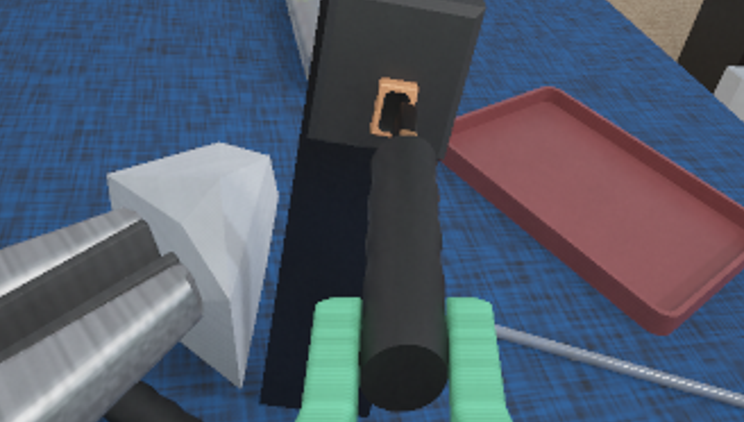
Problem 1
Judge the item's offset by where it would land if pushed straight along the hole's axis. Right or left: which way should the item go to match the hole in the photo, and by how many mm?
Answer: Left, 2 mm
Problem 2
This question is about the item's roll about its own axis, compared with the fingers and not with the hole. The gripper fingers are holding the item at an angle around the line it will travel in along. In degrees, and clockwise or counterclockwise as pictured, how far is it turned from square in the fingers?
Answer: 15 degrees, clockwise
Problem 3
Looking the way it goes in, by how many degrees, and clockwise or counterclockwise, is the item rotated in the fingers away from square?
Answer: It's rotated 15° clockwise away from square.
